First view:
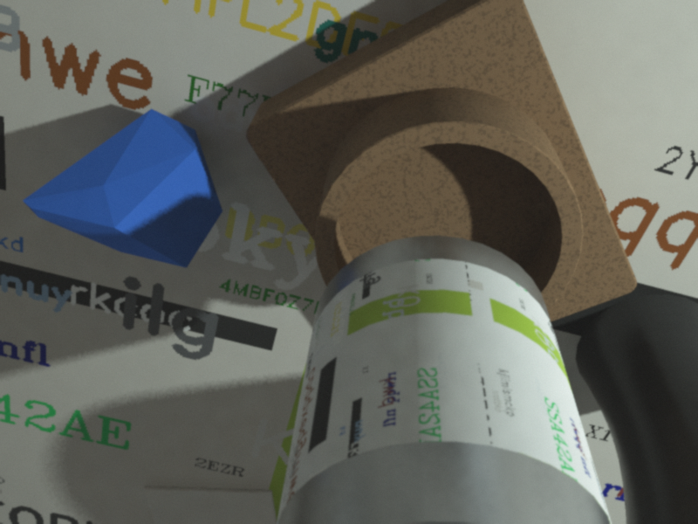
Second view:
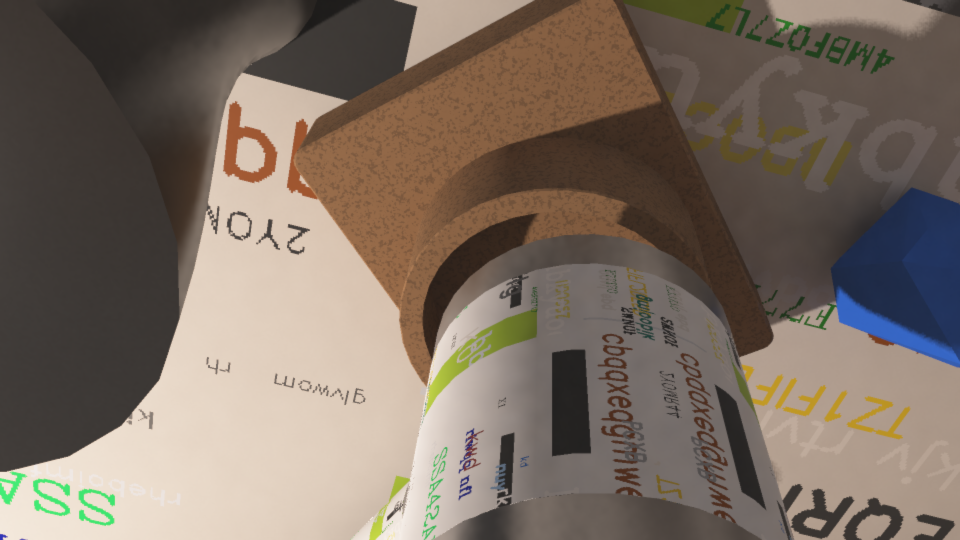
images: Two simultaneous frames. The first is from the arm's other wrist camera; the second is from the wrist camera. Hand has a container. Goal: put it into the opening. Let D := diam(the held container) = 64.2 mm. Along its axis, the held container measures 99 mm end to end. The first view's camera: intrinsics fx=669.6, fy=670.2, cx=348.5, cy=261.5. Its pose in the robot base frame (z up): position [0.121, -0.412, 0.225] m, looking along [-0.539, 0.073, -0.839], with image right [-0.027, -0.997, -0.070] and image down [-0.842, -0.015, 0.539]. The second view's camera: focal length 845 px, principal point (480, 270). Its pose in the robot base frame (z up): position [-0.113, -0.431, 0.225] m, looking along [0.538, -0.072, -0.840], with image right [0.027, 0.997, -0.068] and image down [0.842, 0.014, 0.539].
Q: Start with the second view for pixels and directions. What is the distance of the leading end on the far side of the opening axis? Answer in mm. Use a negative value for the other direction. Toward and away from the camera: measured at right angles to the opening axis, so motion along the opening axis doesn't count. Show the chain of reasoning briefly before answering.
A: The second view: leading end at (581, 355), opening at (555, 329)
The first view: leading end at (429, 331), opening at (446, 248)
Let g be the gap along the axis, d the offset away from the second view's camera, and s the offset to the right in the second view
s ≈ 6.0 mm
In the second view it looks 5.7 mm out along the axis: 0.6 g + 0.8 d - 0.02 s = 5.7
In the first view it looks 22.4 mm out along the axis: 0.53 g - 0.85 d - 0.07 s = 22.4
Solving: g = 24.8 mm, d = -11.4 mm
Answer: -11.4
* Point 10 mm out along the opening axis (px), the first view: (448, 266)
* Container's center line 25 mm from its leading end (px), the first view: (432, 394)
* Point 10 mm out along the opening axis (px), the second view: (555, 353)
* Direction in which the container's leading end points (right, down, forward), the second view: [0.07, -0.54, 0.84]
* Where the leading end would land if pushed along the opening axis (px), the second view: (578, 291)
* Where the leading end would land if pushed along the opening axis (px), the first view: (426, 280)
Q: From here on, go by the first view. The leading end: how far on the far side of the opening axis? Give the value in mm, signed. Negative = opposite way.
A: 11.0
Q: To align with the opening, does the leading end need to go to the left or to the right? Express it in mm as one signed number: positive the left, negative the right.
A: -6.6
